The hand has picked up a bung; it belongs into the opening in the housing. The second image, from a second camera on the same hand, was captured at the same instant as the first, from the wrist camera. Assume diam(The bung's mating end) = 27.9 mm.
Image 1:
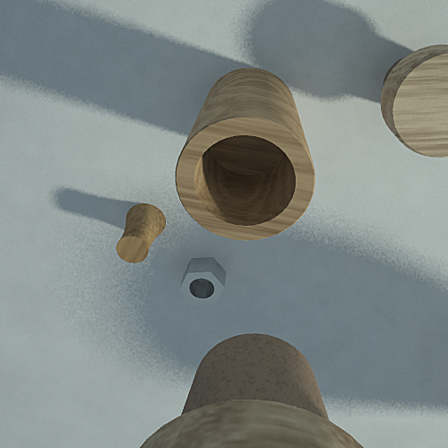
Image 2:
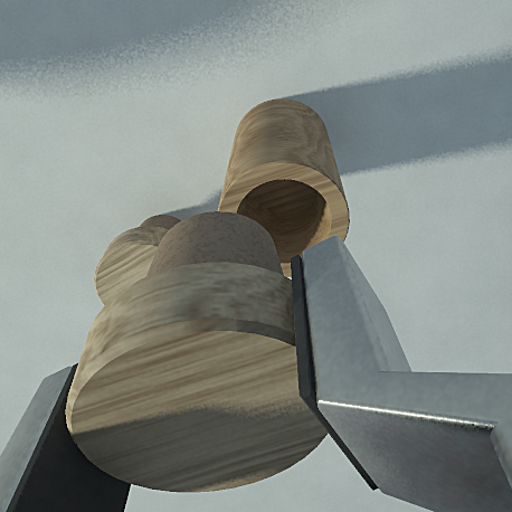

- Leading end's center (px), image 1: [255, 388]
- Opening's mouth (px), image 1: [244, 182]
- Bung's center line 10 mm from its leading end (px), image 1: [254, 442]
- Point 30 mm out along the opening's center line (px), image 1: [239, 257]
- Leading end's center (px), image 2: [217, 258]
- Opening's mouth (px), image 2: [283, 222]
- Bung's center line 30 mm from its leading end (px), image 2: [209, 413]
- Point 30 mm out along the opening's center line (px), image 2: [285, 293]
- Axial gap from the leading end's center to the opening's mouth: 40.3 mm
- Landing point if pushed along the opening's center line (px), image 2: [234, 169]
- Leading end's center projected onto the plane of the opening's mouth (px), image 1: [256, 248]
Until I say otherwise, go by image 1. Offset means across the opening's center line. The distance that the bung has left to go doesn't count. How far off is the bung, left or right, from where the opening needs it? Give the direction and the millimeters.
4.1 mm right
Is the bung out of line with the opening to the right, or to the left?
right
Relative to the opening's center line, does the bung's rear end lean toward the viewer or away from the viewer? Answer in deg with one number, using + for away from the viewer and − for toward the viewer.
-9
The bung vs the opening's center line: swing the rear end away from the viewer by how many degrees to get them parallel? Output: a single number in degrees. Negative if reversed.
9
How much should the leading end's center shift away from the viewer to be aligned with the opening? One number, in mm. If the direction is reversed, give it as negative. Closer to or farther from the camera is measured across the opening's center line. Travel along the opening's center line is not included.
-22.1
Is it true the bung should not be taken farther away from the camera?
Yes
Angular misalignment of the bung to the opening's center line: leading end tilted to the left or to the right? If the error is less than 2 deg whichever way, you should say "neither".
neither
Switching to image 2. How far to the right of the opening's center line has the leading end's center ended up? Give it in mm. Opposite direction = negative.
-15.3
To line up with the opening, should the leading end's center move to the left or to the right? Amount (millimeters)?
Right, 15.3 mm
